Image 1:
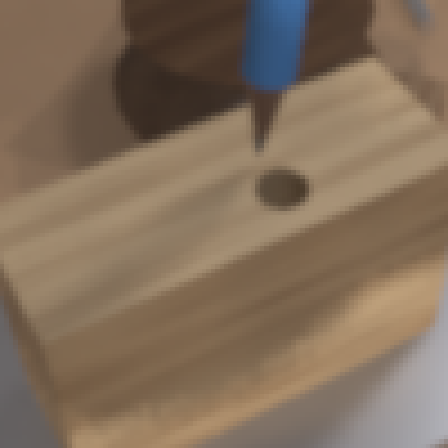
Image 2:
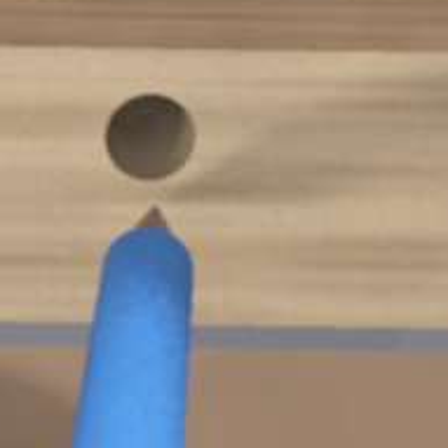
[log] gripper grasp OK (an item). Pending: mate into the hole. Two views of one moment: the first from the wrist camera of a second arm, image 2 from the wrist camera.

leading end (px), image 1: (258, 153)
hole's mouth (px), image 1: (282, 188)
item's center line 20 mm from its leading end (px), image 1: (269, 71)
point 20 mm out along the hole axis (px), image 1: (283, 113)
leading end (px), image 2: (155, 210)
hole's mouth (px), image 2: (150, 137)
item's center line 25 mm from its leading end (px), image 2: (145, 288)
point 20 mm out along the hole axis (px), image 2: (167, 188)
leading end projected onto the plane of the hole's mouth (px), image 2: (152, 202)
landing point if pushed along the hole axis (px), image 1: (258, 163)
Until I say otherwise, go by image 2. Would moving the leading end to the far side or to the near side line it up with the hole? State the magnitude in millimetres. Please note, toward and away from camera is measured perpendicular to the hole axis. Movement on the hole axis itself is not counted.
8.0 mm to the near side
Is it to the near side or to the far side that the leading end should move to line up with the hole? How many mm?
8.0 mm to the near side
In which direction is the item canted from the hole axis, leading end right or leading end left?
right
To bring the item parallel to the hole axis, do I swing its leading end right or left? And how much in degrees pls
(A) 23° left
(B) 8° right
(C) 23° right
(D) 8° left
D
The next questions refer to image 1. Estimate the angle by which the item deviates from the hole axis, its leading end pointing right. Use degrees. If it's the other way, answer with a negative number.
-6
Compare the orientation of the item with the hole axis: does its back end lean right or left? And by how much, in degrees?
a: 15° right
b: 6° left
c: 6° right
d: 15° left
c
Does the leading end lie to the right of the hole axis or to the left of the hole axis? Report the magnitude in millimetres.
4.7 mm left
